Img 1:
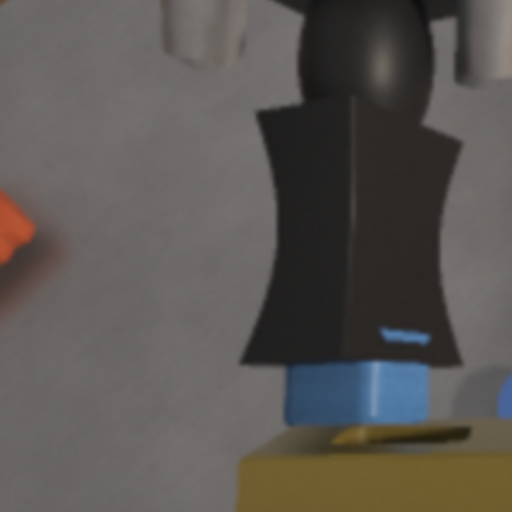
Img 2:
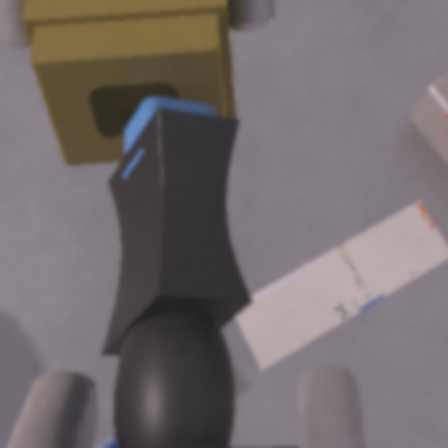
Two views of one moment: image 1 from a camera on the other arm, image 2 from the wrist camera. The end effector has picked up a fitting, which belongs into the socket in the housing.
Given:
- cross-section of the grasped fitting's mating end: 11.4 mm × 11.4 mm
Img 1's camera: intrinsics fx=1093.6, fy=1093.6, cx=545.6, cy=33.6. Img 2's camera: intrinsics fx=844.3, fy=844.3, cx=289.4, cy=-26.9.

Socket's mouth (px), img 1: [404, 434]
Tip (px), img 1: [356, 424]
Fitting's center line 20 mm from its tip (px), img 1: [362, 223]
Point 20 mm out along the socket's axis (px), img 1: [407, 228]
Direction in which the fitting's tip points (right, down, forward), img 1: [0.03, 0.94, -0.33]
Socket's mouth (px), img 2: [136, 111]
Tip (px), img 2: [170, 119]
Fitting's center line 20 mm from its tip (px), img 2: [172, 249]
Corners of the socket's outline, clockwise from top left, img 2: [85, 87], [176, 80], [184, 134], [100, 140]
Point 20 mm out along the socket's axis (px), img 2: [130, 234]
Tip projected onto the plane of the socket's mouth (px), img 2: [170, 114]
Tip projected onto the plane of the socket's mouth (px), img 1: [356, 433]

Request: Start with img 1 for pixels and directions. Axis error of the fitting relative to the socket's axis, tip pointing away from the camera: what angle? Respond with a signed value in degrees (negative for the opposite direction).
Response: -7

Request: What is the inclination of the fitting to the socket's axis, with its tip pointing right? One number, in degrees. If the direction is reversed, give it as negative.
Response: 0

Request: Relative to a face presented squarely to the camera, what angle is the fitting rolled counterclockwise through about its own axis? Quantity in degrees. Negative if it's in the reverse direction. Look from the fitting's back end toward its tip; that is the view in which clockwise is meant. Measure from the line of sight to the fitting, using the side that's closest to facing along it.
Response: -34

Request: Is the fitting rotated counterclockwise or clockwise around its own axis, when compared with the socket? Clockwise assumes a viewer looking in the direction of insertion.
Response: Clockwise

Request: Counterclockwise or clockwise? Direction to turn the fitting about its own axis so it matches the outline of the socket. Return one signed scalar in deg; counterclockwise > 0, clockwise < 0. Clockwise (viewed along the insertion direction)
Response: 26

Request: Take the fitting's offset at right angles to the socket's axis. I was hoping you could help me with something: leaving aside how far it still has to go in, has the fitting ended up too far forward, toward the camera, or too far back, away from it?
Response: back

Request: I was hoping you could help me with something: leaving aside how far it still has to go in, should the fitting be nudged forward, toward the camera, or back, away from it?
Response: forward

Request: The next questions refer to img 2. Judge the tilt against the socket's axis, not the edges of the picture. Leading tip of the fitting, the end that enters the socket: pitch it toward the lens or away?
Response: Away
